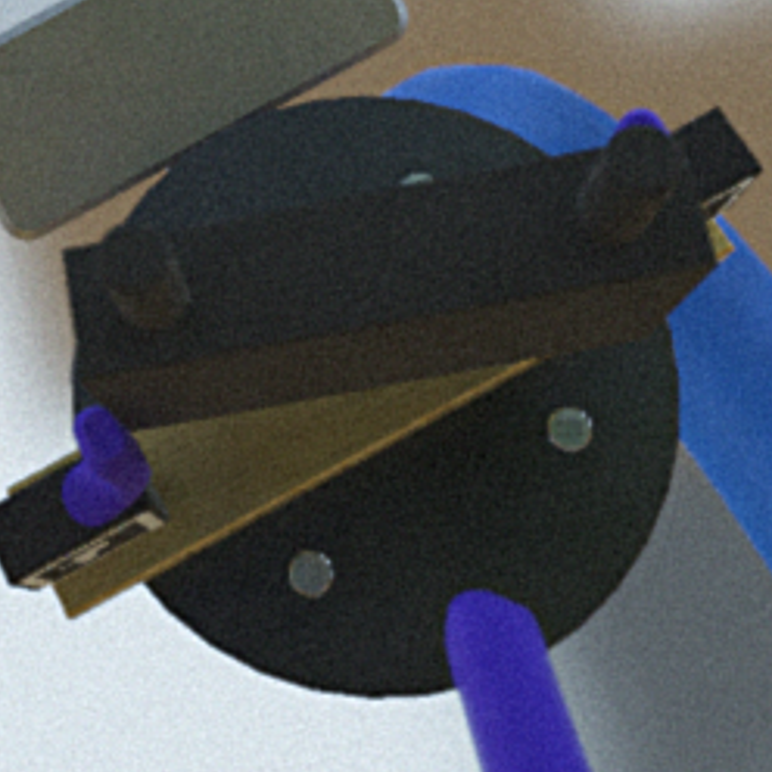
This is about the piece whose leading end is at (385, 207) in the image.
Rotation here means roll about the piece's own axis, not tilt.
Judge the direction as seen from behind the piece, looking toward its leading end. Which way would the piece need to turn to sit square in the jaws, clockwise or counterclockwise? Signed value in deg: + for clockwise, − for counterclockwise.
18
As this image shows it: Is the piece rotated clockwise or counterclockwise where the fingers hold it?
clockwise
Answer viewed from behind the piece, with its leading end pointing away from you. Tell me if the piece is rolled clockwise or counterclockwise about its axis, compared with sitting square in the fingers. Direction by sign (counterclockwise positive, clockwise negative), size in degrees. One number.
18
